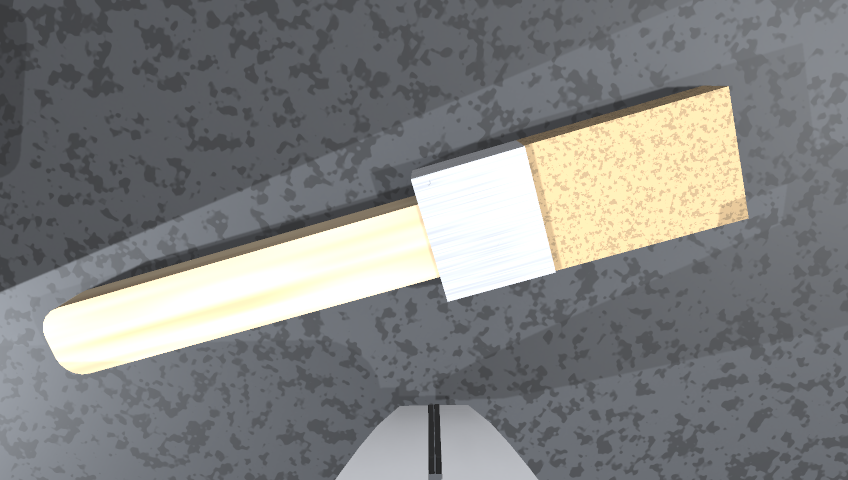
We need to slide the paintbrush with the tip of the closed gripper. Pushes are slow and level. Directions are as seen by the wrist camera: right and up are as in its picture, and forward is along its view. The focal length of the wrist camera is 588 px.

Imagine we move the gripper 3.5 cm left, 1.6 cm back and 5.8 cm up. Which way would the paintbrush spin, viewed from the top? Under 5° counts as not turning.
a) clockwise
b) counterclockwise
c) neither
a
